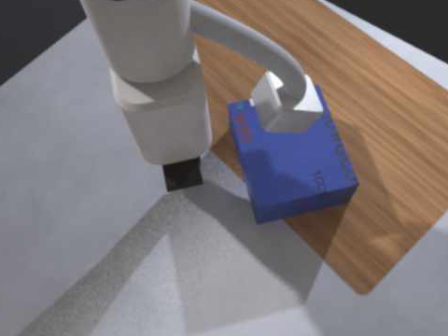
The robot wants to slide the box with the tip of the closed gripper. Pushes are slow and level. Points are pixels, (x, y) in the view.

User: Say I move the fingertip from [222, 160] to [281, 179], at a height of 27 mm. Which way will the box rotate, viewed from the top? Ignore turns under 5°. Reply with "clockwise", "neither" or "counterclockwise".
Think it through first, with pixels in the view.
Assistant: In the view, it goes mostly right.
The center of mass is at [288, 153]. Projected to the push's height, it's at [289, 147].
The push's line passes below the center of mass.
Pushing right, below the center of mass, turns it counterclockwise.
Answer: counterclockwise
